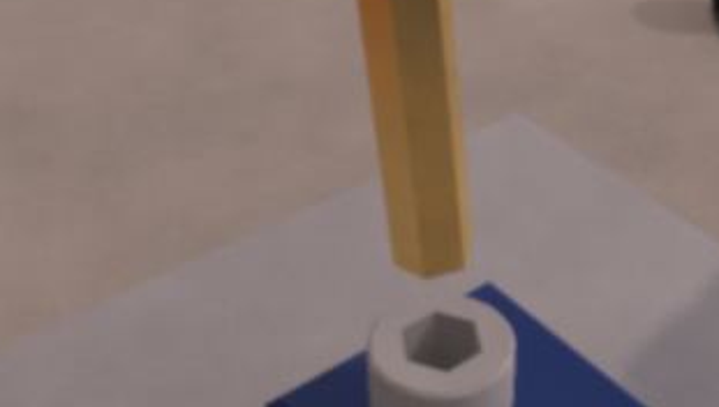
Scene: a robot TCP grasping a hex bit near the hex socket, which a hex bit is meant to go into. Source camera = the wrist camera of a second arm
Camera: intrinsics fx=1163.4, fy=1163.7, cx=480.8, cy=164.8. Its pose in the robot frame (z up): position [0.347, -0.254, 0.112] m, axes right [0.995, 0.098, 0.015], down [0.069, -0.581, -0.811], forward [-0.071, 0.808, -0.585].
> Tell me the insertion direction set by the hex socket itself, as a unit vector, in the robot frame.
[0.00, 0.00, -1.00]
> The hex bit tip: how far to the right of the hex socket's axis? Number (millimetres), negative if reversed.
-0.6
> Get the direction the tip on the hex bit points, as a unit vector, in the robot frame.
[0.09, -0.04, -1.00]
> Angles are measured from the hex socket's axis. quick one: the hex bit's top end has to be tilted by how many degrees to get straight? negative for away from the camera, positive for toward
+3°
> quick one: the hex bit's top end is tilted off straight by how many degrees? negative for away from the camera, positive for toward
-3°
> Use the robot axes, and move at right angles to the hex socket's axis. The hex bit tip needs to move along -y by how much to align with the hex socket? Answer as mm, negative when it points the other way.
-0.2
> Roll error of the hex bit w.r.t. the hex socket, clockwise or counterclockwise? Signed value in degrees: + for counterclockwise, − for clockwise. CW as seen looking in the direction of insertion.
-21
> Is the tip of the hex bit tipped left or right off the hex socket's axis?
Right
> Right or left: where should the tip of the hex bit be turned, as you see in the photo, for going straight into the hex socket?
left
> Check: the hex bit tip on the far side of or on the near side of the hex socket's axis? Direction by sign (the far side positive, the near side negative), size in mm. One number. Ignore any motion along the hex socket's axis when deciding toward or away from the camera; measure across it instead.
-0.1
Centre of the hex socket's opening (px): (441, 340)
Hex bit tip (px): (434, 257)
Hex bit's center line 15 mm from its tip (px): (417, 116)
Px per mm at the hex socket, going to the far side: 7.3
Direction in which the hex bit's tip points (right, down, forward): [0.07, 0.84, 0.54]
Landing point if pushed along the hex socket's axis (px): (435, 341)
